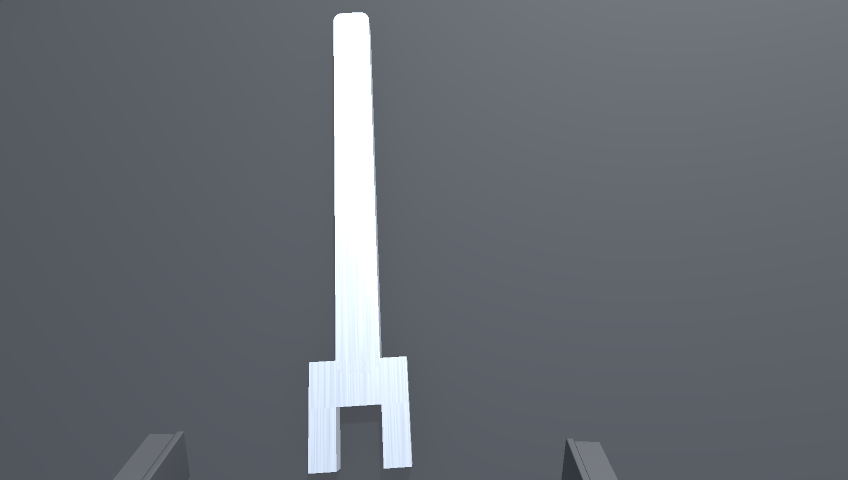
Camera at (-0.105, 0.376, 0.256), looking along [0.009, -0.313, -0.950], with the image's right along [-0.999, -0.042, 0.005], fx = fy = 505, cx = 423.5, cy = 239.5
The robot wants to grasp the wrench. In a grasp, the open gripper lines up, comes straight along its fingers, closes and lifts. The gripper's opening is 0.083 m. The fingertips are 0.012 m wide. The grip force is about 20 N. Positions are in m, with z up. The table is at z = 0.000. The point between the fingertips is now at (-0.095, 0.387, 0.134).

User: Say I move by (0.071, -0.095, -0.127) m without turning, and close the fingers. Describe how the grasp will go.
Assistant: A finger hits the wrench on the way in.

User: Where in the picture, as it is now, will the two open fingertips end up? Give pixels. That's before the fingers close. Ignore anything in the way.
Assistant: (192, 228) and (352, 231)
